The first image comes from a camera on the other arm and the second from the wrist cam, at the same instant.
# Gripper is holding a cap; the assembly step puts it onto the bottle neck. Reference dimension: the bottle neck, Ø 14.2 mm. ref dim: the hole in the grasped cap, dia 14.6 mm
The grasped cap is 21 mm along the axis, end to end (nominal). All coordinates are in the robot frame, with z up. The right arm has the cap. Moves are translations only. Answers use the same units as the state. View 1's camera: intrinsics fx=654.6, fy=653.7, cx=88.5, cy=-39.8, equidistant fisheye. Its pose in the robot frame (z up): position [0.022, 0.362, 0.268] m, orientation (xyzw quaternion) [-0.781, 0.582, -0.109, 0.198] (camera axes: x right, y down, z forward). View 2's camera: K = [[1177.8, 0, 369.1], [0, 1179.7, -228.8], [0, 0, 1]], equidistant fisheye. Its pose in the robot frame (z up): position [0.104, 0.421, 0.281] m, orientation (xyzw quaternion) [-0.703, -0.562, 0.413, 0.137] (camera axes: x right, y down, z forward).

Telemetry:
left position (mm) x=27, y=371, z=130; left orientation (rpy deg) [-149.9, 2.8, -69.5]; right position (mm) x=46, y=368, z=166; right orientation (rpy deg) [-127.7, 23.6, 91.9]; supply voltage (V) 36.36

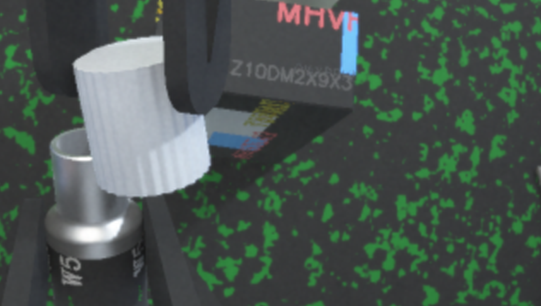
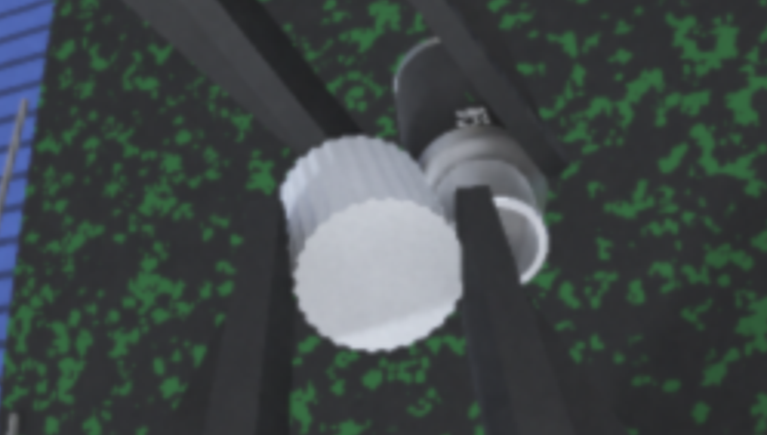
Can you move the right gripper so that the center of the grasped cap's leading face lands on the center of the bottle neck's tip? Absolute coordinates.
x=50, y=382, z=152
